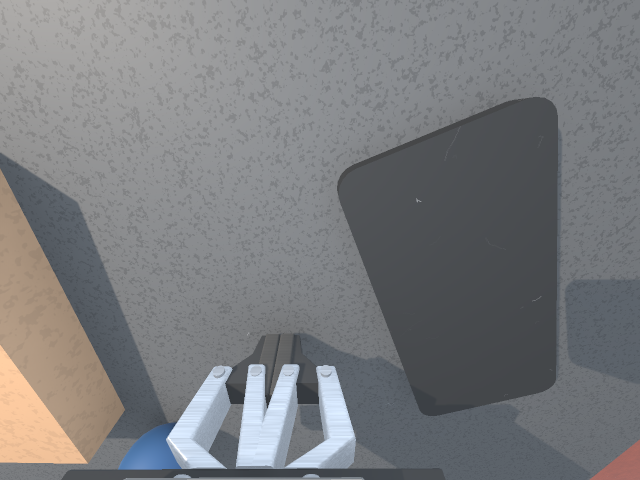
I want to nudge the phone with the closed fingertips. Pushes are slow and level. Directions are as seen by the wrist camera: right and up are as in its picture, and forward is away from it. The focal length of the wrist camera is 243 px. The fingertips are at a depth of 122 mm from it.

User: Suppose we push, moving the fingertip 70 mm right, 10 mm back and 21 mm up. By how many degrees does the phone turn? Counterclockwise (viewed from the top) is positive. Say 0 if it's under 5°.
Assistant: 0

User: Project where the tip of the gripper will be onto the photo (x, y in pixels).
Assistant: [430, 309]

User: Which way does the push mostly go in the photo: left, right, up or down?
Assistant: right

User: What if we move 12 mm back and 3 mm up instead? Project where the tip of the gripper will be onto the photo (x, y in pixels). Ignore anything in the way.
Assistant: [277, 349]

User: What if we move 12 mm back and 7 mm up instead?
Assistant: [277, 340]
